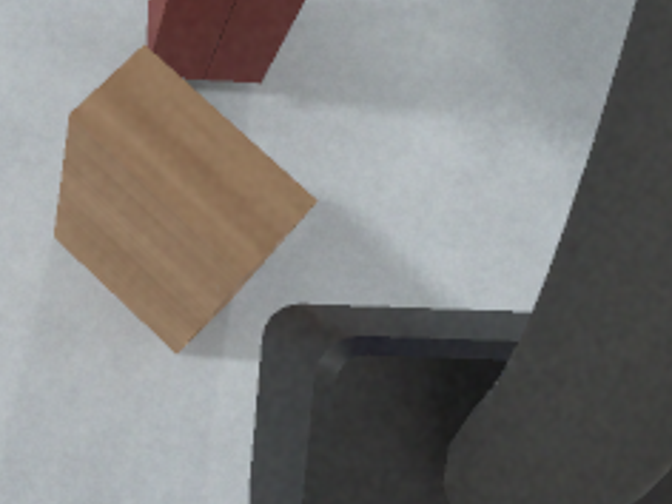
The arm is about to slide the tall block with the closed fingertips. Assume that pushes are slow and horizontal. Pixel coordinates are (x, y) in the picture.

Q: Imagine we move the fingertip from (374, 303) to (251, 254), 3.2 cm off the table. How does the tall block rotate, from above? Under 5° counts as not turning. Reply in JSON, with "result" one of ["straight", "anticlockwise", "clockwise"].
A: {"result": "straight"}

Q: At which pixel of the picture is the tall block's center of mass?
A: (162, 222)

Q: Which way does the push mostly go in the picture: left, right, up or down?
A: left
